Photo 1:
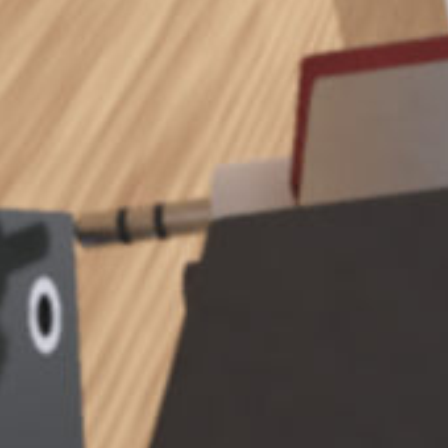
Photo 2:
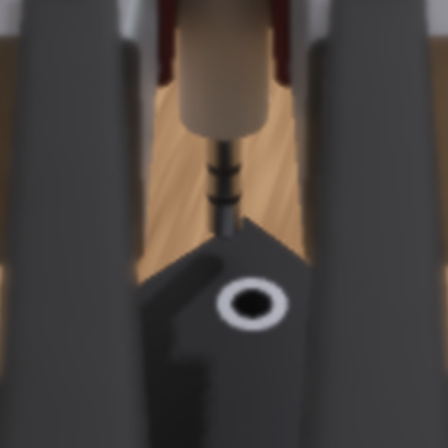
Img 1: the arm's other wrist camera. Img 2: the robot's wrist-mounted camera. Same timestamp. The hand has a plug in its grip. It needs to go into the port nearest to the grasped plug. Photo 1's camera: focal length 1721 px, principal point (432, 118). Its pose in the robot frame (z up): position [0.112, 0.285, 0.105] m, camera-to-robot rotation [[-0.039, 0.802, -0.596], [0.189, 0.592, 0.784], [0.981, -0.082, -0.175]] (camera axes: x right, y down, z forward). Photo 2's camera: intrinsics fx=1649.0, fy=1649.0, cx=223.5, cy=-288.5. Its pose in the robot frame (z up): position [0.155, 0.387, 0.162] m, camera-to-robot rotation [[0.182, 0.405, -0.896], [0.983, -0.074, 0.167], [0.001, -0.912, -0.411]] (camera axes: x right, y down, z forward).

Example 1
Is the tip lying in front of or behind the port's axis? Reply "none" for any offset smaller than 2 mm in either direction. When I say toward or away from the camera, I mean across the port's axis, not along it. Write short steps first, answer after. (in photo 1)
Photo 1: tip at (79, 232), port at (44, 315)
Photo 2: tip at (223, 230), port at (252, 303)
Let g be the gap along the axis, d the offset away from photo 1's camera, and s the offset downward in photo 1
s ≈ -7.4 mm
In photo 1 it looks 3.5 mm out along the axis: 0.92 g + 0.39 d + 0.01 s = 3.5
In photo 2 it looks -3.0 mm across the axis (right is positive): 0.71 d + 0.7 s = -3.0
Solving: g = 2.6 mm, d = 3.1 mm
So: Behind
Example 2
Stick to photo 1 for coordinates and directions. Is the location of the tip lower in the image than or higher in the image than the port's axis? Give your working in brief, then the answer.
Tip at (79, 232), port at (44, 315)
Gap along the axis ≈ 2.5 mm
Pushed straight in, it lands at (53, 234)
Its miss has a component of 80.3 px toward the top of the picture
Scale that way ≈ 10.82 px/mm
Offset = 80.3 / 10.82 = 7.4 mm
So: Higher
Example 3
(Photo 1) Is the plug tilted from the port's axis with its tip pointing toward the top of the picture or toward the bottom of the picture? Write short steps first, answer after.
Tip at (79, 232)
10 mm back along its center line: (182, 218)
If it were straight, that would be at (181, 224)
The difference has a component of 5.9 px toward the top of the picture
At about 10.81 px/mm, that's 5.9 / 10.81 = 0.5 mm
Its tail end leans asin(0.5 / 10) = 3° that way, so its tip points toward the bottom of the picture
So: Down
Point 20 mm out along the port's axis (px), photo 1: (254, 301)
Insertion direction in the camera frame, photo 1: [-0.98, 0.08, 0.17]
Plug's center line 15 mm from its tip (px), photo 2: (223, 104)
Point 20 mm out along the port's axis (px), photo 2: (254, 141)
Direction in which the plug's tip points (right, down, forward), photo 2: [0.00, 0.94, 0.34]
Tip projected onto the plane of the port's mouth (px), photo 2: (223, 249)
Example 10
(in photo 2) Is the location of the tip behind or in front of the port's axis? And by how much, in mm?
7.5 mm behind
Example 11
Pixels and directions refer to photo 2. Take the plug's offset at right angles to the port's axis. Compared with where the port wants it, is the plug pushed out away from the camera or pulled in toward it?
Pushed out
